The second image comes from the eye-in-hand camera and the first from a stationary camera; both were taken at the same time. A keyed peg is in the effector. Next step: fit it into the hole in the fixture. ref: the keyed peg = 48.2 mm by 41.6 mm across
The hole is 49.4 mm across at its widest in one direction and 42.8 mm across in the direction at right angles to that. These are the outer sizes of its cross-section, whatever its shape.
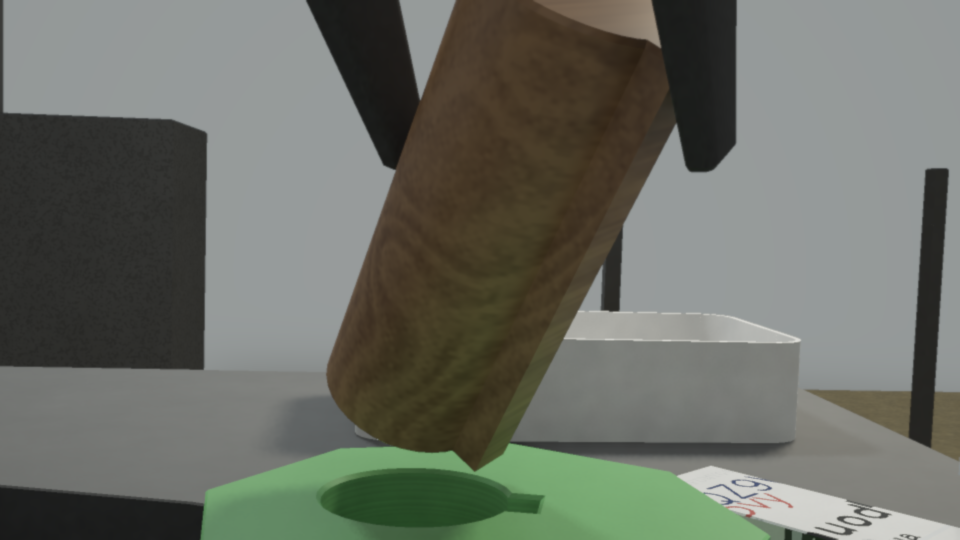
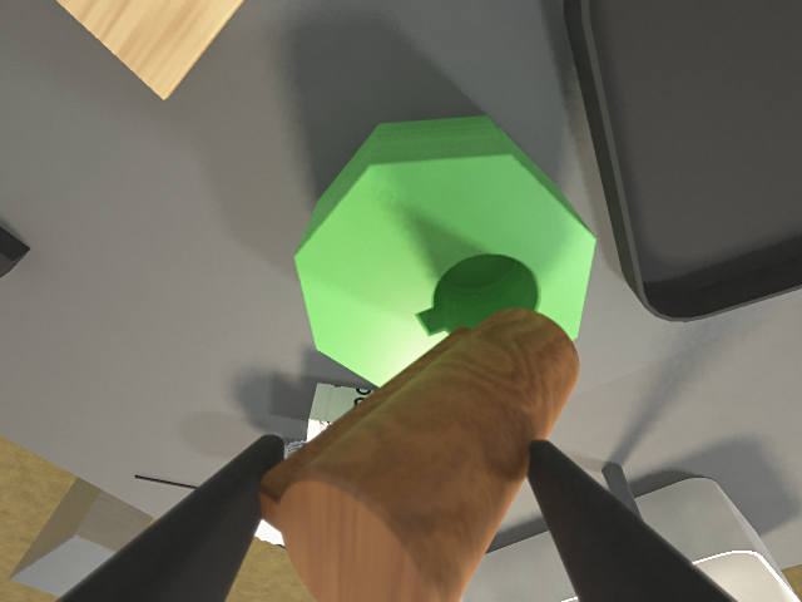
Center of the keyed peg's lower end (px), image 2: (523,358)
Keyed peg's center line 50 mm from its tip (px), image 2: (468,424)
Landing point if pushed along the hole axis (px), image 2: (513,325)
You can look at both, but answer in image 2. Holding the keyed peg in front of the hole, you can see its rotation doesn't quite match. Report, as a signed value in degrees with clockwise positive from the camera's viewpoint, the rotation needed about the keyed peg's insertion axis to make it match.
-27 degrees
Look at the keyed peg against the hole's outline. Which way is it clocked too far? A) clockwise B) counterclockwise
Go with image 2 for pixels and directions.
A
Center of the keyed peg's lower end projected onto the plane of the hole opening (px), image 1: (405,472)
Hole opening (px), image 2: (485,301)
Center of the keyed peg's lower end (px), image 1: (408,391)
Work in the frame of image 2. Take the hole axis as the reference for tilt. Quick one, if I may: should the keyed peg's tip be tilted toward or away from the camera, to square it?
Toward
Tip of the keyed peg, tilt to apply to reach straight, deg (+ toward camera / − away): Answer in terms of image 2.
25°
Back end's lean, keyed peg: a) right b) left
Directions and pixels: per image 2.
b
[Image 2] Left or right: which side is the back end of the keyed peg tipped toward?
Left
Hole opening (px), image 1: (415,494)
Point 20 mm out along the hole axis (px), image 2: (493,332)
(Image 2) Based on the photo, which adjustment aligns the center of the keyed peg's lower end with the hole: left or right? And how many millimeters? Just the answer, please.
Left, 8 mm
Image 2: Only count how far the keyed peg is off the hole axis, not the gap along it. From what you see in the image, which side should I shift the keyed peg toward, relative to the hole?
The left
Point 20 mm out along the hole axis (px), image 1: (418,407)
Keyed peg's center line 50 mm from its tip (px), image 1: (477,228)
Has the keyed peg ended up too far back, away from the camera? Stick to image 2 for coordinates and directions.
Yes
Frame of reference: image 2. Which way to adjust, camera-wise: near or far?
Near.
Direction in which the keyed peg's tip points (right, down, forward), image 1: [-0.34, 0.77, 0.53]
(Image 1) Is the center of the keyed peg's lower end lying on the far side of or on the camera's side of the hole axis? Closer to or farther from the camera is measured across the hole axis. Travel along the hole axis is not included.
Far side
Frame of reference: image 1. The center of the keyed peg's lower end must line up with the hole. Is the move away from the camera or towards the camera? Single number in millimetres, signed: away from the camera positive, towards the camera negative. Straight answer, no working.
-18
